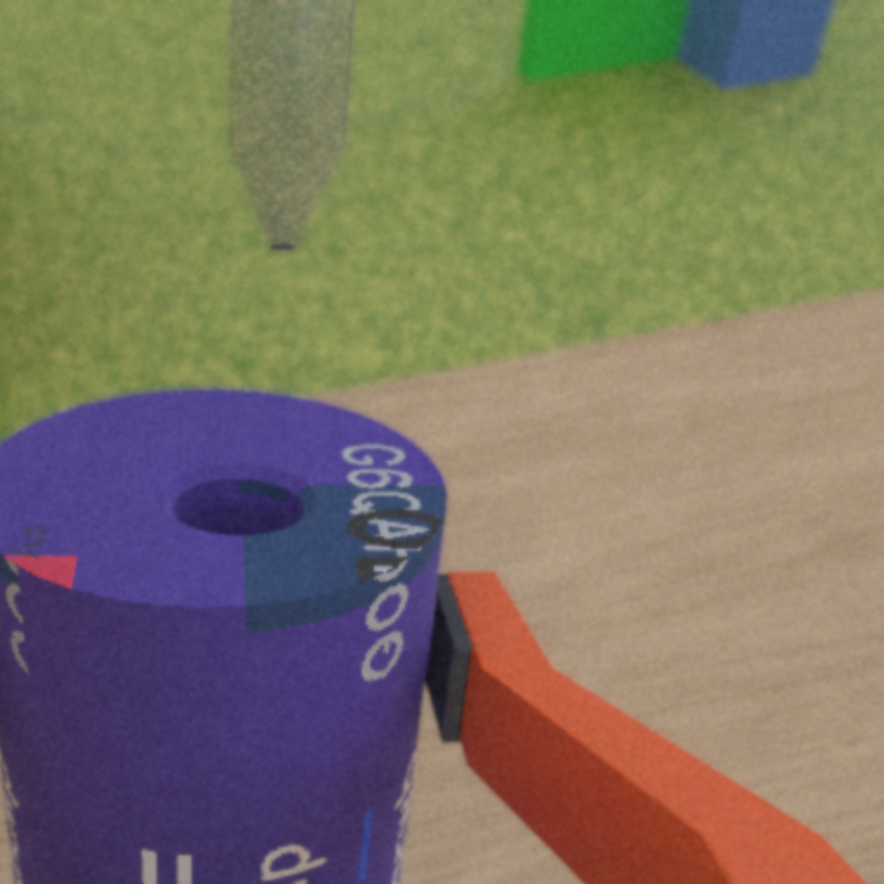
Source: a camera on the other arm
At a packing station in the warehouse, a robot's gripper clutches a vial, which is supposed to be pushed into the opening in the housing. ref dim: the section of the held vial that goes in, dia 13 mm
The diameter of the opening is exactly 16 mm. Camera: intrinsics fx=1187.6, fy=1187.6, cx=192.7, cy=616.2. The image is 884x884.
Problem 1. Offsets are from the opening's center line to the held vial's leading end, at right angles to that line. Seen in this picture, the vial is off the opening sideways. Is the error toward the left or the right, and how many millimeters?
Toward the right, 4.4 mm

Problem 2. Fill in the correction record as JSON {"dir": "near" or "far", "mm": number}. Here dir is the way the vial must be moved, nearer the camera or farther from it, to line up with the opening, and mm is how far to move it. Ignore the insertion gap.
{"dir": "near", "mm": 11.1}

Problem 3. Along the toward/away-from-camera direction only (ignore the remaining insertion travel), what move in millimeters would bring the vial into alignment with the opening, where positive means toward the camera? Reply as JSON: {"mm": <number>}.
{"mm": 11.1}

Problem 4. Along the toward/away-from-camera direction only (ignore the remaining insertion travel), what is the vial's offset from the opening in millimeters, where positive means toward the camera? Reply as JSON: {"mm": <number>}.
{"mm": -11.1}
